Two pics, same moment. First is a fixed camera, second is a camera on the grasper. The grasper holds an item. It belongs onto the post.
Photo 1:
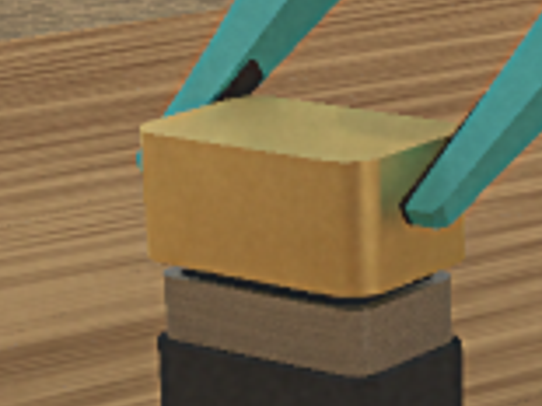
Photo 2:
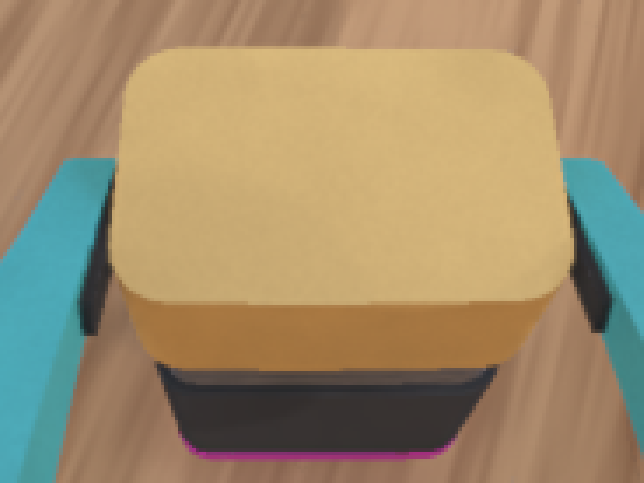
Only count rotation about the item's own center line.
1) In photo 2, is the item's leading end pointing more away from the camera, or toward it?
Away
